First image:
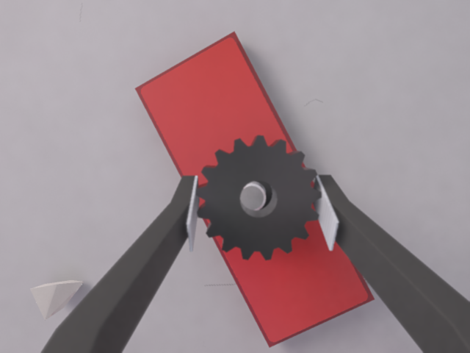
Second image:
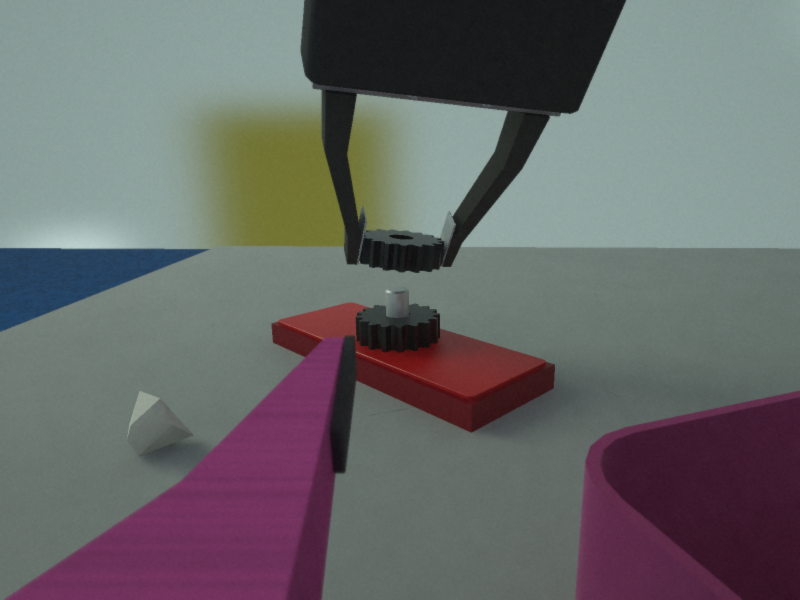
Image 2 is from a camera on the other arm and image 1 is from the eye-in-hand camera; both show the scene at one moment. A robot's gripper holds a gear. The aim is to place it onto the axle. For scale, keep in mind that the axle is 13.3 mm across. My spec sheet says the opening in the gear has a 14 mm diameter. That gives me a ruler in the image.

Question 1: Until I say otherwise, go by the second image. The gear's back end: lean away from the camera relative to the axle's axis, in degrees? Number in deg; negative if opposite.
-1
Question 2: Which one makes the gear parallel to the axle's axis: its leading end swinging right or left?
right
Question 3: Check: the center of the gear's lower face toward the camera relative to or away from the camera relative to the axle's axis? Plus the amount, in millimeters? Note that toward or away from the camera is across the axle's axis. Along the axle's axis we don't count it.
away, 4 mm
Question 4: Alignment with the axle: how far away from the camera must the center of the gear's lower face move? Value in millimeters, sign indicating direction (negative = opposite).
-4
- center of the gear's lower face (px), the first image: (255, 193)
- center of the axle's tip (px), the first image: (251, 197)
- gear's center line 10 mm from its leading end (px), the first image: (257, 197)
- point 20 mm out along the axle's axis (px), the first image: (249, 203)
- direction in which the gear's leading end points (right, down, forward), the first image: [-0.01, -0.09, 1.00]
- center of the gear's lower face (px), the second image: (399, 262)
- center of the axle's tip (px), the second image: (397, 289)
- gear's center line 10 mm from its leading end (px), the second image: (400, 244)
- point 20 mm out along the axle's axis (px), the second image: (396, 254)
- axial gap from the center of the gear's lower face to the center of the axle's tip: 15 mm
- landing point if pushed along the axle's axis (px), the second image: (399, 287)
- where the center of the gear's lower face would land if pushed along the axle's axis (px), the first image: (256, 190)
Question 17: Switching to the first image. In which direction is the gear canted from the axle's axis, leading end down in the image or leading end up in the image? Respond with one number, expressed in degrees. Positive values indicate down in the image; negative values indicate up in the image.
-3
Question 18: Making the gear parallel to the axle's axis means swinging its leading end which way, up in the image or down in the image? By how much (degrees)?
down, 3°
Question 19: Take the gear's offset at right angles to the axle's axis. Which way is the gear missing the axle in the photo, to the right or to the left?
It's missing it to the right.
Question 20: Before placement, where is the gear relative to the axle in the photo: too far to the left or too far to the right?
It's too far to the right.
